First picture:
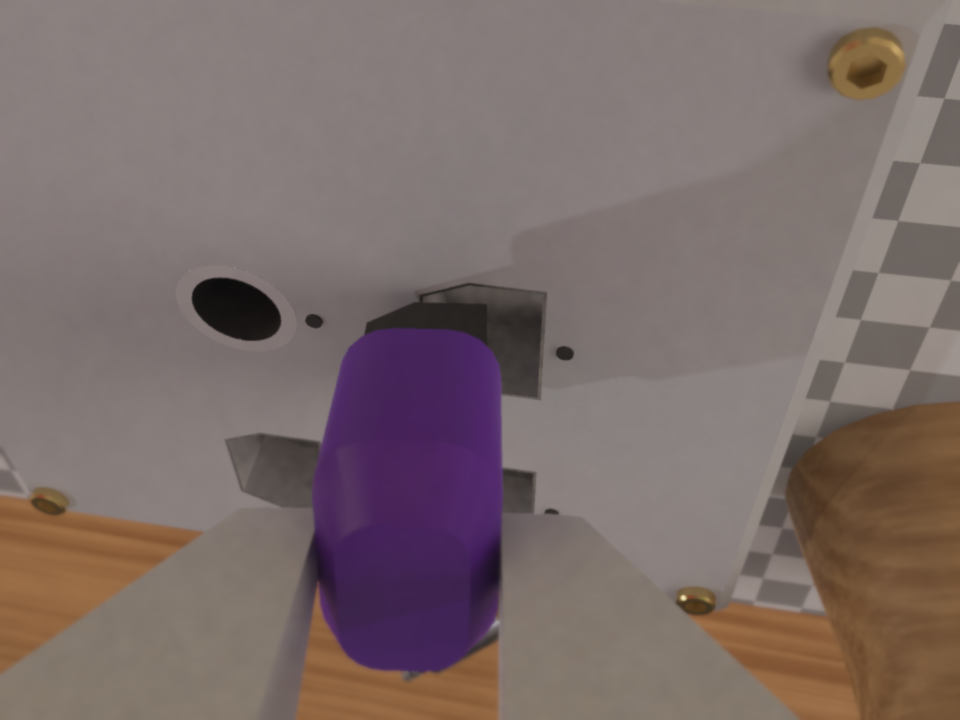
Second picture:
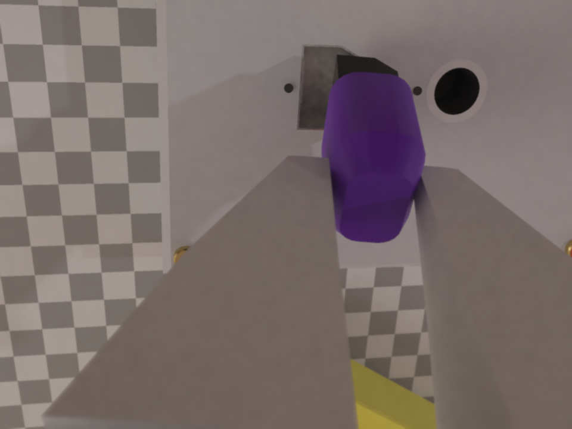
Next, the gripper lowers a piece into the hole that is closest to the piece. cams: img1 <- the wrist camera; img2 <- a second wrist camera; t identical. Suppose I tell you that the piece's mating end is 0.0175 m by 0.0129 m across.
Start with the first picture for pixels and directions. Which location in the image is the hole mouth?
x=482, y=341
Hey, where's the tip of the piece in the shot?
x=426, y=371
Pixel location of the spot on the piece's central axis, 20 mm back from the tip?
x=415, y=480
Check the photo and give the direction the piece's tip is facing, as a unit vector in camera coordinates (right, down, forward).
[0.01, -0.51, 0.86]
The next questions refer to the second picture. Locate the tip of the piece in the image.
x=361, y=93
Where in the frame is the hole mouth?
x=331, y=88
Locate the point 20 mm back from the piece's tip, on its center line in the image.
x=368, y=151
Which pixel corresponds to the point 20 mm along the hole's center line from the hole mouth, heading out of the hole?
x=354, y=113
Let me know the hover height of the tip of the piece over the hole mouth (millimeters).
5
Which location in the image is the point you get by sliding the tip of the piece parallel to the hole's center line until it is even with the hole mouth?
x=355, y=88
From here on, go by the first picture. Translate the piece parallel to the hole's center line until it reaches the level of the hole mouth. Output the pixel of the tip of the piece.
x=436, y=337
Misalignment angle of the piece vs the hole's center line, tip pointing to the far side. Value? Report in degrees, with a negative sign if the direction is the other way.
21
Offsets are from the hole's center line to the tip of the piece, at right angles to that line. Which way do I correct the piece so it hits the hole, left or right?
right
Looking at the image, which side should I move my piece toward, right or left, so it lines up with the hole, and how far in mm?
Right, 5 mm
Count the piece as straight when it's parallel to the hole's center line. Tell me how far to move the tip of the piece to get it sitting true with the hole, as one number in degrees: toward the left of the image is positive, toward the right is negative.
-5°
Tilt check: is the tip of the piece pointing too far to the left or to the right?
left
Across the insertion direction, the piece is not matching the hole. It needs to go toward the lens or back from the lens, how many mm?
Toward the lens, 1 mm.
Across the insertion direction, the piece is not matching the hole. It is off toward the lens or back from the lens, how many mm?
Back from the lens, 1 mm.
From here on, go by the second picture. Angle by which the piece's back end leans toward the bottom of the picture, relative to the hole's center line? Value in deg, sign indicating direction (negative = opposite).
19
